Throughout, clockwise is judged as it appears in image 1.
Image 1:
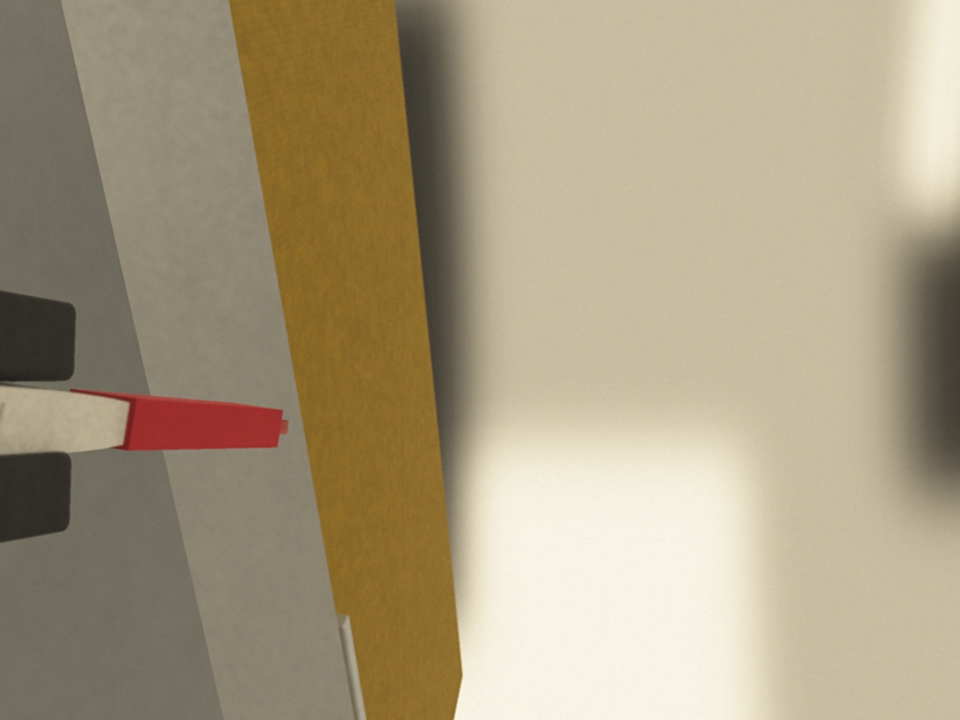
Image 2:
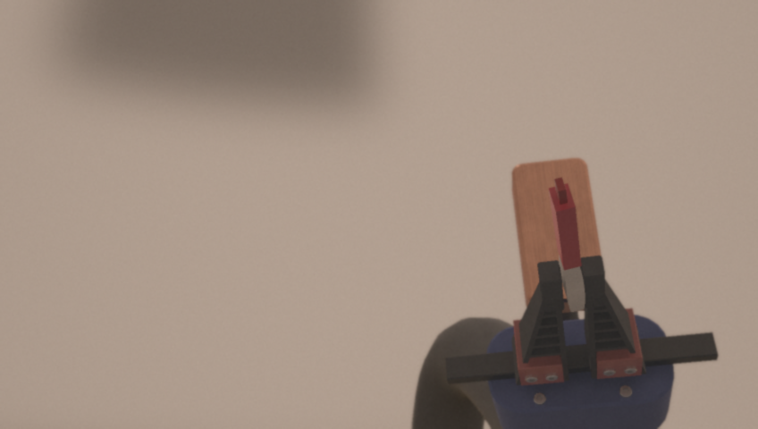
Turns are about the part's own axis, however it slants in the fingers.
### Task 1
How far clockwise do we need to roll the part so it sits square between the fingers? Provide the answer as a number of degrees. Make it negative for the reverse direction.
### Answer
-8
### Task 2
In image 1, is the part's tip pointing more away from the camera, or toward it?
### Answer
away
